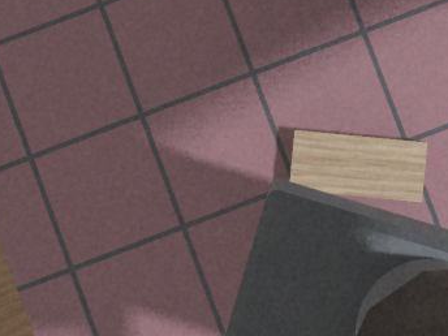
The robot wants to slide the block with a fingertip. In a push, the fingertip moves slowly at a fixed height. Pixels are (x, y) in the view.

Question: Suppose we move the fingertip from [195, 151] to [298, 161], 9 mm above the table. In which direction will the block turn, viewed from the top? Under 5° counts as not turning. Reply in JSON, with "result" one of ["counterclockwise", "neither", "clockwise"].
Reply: {"result": "neither"}
